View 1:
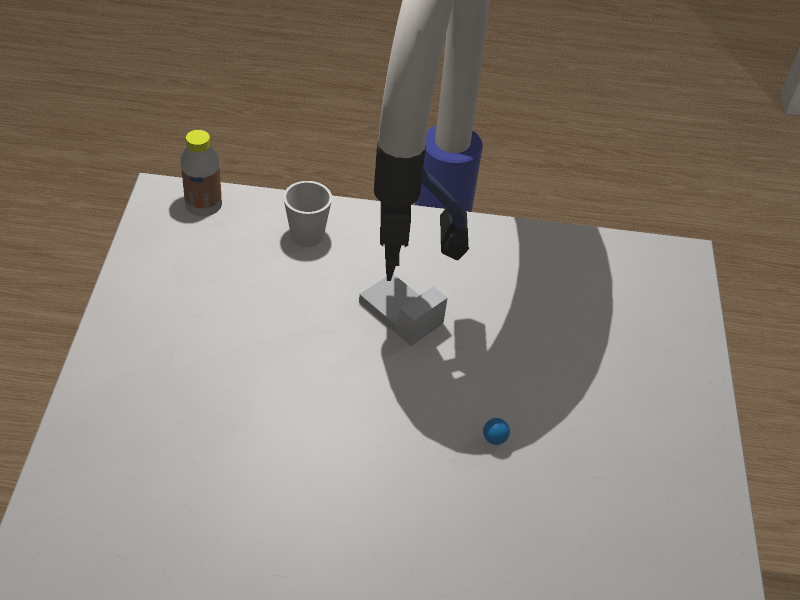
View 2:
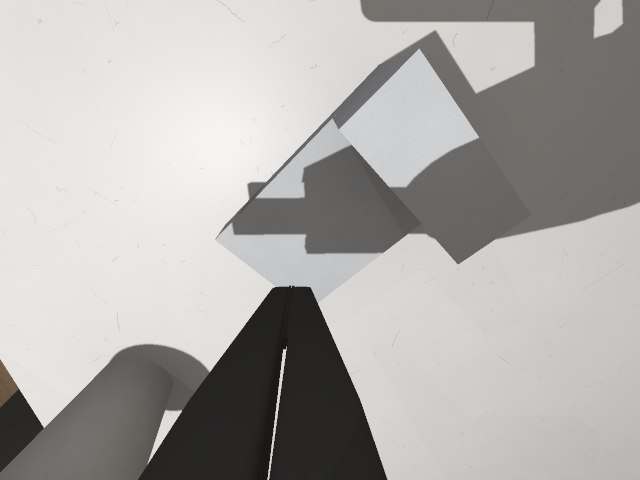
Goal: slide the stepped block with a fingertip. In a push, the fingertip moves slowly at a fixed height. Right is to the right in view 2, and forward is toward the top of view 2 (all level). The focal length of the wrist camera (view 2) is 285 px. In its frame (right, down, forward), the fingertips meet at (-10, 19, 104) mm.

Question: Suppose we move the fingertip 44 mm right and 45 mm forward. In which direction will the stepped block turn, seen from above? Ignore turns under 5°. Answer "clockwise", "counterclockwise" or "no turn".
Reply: no turn

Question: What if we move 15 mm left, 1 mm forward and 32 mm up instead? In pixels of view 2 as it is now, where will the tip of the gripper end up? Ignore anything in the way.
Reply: (222, 365)

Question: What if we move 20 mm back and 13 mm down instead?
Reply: (296, 309)

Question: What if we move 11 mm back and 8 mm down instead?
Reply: (295, 299)

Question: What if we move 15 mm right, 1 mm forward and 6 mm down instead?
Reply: (332, 279)
